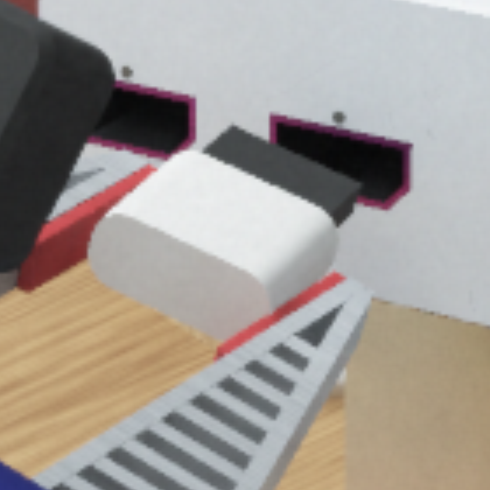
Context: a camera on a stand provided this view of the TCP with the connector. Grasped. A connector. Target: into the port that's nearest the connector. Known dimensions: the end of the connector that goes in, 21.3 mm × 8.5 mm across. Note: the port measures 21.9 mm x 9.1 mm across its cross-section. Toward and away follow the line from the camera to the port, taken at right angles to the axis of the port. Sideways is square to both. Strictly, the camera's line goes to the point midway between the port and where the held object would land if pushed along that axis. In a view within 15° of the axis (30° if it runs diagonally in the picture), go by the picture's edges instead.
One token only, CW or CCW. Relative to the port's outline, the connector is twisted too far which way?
CW
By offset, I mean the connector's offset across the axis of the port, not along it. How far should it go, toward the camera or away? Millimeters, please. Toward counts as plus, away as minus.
+3 mm
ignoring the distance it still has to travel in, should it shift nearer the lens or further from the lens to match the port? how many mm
nearer the lens, 3 mm
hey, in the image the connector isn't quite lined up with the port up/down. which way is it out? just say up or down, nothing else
up
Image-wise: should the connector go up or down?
Down
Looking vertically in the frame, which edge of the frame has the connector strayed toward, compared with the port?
The top edge
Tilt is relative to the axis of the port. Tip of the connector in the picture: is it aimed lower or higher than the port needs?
higher
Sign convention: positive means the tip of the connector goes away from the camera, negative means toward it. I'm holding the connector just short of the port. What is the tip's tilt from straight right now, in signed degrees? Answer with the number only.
7.0
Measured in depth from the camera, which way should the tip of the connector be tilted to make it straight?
Toward the camera
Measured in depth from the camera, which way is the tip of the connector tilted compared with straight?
Away from the camera
